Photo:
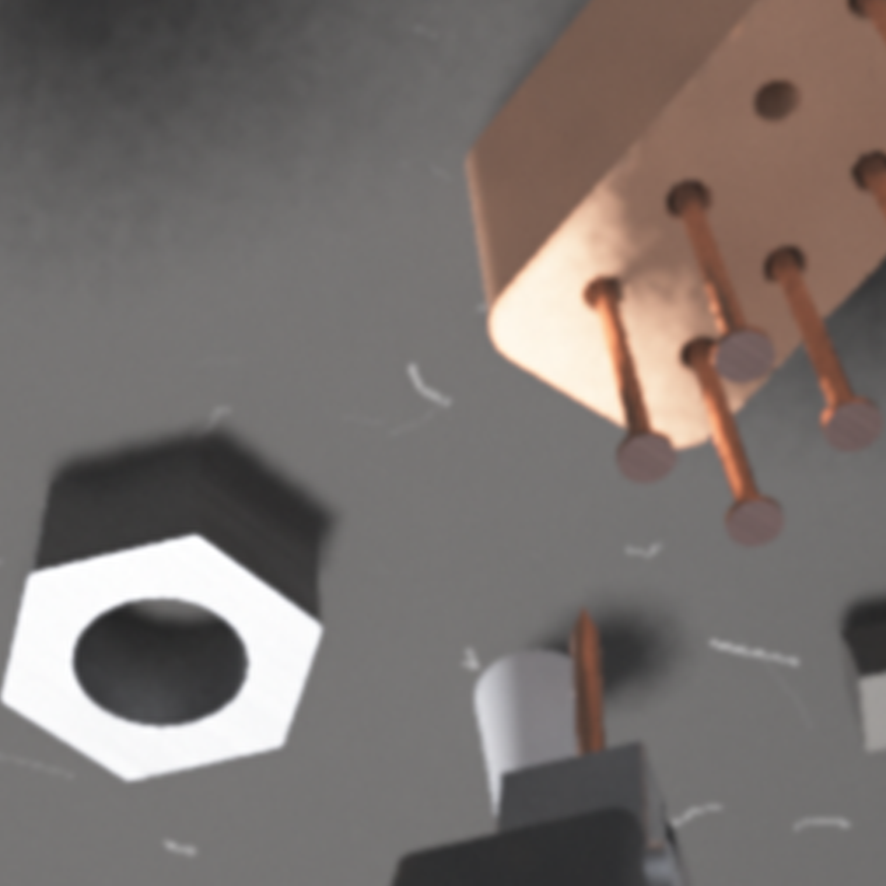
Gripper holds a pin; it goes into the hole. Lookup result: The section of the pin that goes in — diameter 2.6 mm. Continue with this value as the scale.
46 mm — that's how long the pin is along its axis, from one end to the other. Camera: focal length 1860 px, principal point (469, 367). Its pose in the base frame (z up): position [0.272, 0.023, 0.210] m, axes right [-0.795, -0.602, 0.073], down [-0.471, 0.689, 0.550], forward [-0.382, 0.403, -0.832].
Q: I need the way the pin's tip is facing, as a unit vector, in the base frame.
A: [-0.08, -0.04, -1.00]
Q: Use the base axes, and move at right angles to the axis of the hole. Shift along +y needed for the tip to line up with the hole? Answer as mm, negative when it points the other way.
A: -40.8
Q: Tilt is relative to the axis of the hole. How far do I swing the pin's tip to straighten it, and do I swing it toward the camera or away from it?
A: 2.7°, toward the camera
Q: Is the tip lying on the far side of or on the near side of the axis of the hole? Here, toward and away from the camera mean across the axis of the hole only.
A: Far side
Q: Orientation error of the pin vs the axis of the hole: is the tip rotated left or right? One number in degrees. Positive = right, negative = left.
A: +4.5
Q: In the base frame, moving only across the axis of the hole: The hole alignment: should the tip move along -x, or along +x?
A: +x
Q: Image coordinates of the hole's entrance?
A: (776, 102)
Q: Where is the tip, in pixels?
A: (583, 609)
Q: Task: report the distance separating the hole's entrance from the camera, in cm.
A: 19.6 cm
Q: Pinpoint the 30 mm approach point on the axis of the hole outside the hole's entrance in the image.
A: (847, 246)
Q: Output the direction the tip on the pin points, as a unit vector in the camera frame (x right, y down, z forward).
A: [0.02, -0.54, 0.84]
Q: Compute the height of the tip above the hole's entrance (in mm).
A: 39.0 mm
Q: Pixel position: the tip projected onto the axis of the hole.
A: (873, 299)
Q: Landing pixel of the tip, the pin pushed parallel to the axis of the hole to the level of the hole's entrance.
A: (540, 379)
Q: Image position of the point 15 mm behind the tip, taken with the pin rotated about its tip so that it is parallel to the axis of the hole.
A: (604, 721)
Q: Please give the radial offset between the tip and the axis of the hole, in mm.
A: 40.8 mm
